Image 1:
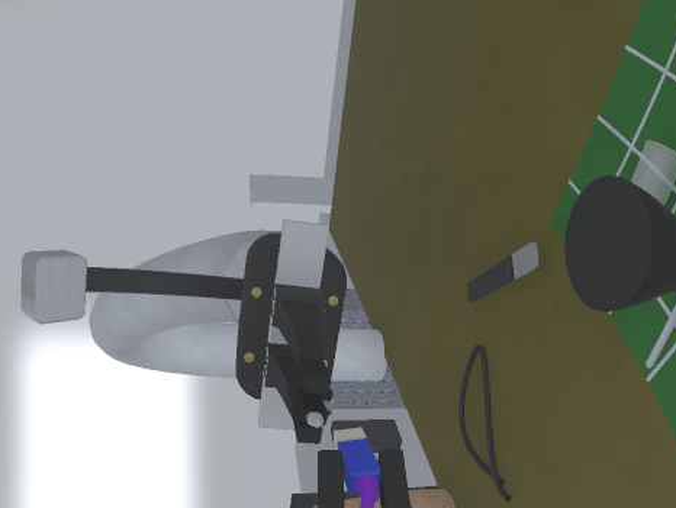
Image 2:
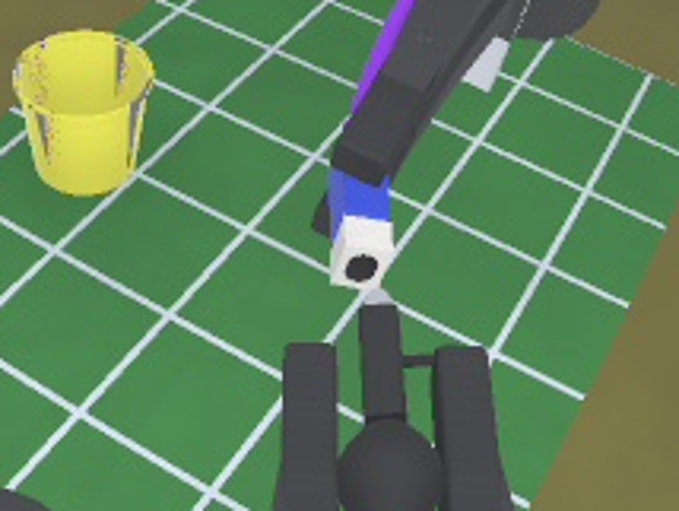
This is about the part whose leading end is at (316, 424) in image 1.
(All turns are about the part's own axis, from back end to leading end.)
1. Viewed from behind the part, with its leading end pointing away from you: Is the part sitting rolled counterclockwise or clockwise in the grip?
Counterclockwise
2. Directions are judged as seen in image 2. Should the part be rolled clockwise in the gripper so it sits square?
Yes
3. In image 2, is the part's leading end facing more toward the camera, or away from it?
Away
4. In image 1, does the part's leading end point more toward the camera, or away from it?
Toward
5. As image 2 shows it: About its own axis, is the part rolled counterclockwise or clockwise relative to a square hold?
Counterclockwise
